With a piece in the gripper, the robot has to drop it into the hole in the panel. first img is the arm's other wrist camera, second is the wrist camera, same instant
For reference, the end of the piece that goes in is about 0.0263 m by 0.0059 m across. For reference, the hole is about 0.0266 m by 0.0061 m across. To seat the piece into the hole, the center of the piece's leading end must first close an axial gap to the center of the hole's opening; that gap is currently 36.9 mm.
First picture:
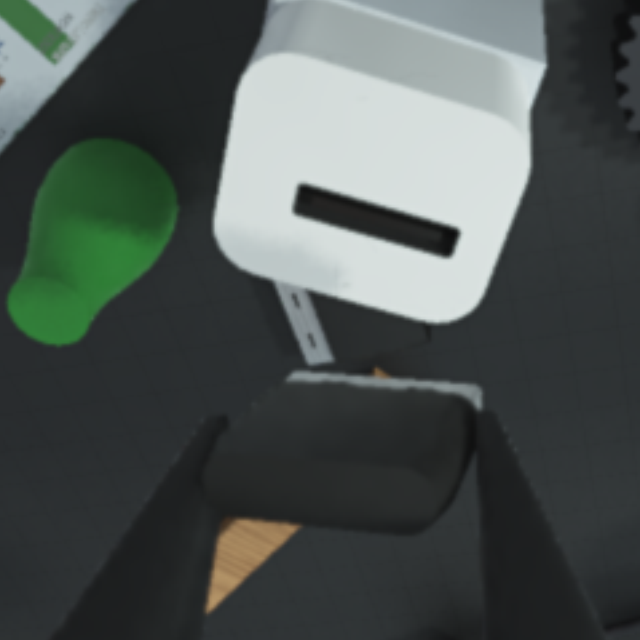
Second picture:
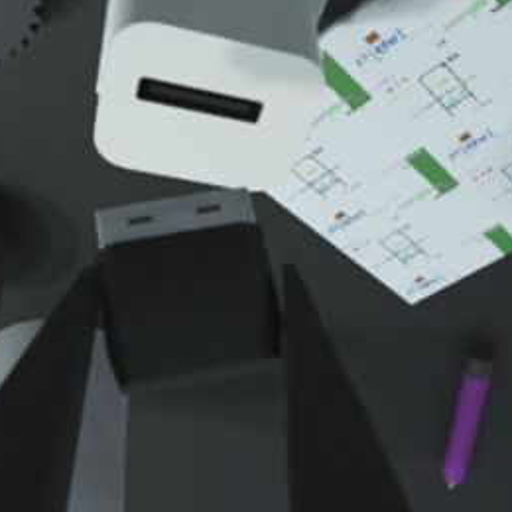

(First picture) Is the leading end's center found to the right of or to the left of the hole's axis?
Right
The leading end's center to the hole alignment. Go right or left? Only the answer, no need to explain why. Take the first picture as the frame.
Left
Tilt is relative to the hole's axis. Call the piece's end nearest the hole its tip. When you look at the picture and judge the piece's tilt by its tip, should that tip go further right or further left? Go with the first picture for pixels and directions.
The tip should go further left.
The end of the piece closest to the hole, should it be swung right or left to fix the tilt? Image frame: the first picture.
It should be swung left.
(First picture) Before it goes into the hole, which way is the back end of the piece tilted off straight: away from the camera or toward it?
The back end is tilted 15.9° toward the camera.
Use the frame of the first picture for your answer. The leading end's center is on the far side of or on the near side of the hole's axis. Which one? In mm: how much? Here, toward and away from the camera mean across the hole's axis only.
5.6 mm to the far side
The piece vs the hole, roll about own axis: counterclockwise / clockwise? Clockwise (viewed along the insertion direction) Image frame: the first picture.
Counterclockwise
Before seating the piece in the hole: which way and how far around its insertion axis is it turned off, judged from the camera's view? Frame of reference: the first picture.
counterclockwise 18.1°
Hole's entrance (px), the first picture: (376, 221)
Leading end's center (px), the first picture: (385, 398)
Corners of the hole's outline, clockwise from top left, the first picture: (298, 180), (463, 228), (451, 260), (290, 214)
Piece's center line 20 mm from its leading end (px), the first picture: (345, 454)
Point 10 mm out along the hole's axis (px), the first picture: (370, 254)
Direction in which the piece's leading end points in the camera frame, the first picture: [0.19, -0.39, 0.90]
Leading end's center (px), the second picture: (173, 205)
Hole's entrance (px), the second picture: (200, 100)
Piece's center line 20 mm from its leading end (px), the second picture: (191, 312)
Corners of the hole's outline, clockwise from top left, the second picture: (139, 75), (265, 102), (257, 124), (134, 99)
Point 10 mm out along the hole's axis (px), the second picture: (200, 132)
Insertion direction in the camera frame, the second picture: [-0.04, -0.78, 0.62]
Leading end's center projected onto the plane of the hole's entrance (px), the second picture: (177, 75)
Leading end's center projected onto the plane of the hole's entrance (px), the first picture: (405, 258)
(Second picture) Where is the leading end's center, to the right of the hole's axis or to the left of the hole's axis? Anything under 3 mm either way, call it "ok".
Left
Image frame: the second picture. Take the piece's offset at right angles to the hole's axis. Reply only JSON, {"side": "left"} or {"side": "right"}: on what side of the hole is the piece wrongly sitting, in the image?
{"side": "left"}
